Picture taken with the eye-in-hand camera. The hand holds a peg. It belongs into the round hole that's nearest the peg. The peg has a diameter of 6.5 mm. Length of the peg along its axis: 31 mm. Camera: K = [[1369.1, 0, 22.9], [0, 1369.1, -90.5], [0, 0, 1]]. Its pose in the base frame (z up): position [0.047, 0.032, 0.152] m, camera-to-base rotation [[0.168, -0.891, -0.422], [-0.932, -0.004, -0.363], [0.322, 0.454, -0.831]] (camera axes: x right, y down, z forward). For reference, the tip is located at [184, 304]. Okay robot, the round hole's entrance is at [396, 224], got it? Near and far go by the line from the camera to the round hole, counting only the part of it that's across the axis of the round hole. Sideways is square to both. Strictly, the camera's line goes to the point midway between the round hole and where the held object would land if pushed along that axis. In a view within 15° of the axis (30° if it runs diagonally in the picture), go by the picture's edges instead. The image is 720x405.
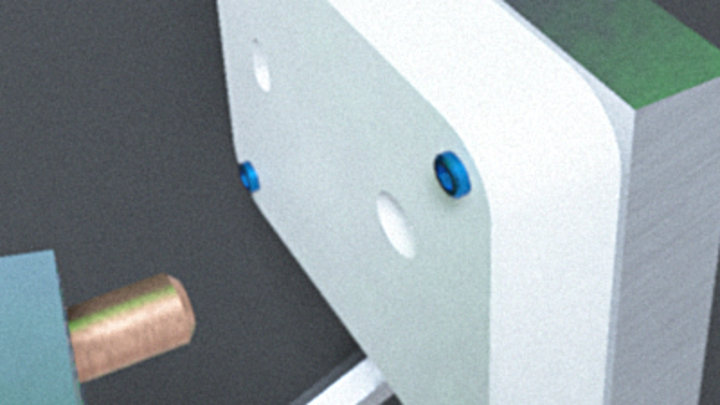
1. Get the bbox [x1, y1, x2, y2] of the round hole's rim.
[377, 190, 415, 258]

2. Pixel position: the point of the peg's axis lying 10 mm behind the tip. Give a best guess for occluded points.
[82, 342]

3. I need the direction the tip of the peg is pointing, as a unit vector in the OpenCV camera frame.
[0.94, -0.28, 0.19]

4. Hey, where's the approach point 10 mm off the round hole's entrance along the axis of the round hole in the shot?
[306, 260]

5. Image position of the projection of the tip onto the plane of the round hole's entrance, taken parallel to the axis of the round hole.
[416, 211]

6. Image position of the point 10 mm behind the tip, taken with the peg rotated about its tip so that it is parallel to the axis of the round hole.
[83, 344]

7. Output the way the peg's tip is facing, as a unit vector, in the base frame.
[0.33, -0.94, 0.01]

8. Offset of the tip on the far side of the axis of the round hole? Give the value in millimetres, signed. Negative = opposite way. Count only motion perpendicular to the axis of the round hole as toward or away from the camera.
-6

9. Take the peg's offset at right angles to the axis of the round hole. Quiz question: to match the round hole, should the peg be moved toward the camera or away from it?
Away from it

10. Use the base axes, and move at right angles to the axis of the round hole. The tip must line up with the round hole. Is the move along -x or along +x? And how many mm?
5 mm -x

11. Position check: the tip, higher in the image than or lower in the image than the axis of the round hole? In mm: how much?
0 mm

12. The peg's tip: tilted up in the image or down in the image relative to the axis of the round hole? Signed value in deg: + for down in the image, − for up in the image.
1

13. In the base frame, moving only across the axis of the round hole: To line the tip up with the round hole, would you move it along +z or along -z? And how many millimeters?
4 mm -z

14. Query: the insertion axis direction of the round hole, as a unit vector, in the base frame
[0.35, -0.94, 0.00]

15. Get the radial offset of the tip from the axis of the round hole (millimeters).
6
